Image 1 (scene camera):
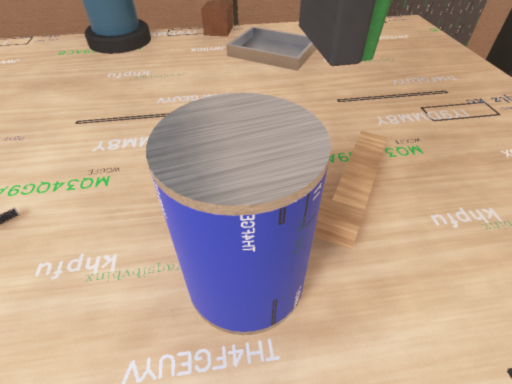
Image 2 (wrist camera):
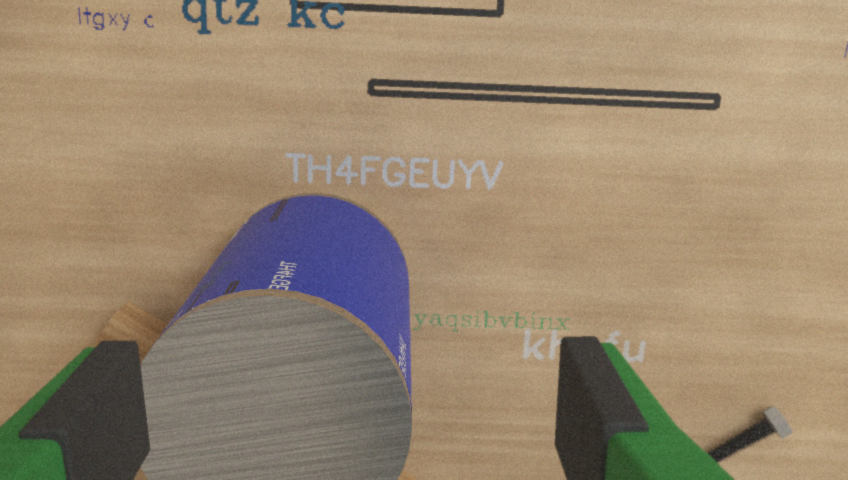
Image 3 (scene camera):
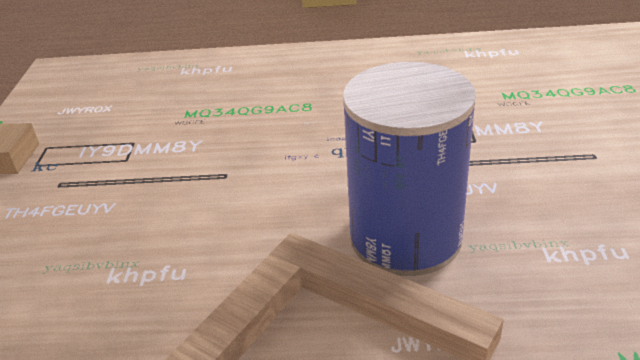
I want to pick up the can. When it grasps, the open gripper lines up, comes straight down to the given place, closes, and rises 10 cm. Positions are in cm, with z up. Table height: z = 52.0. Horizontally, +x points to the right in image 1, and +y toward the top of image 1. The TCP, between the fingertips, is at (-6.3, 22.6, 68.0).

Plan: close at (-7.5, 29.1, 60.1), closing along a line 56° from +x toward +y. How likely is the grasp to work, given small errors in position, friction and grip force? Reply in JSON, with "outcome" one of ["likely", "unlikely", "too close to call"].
{"outcome": "unlikely"}
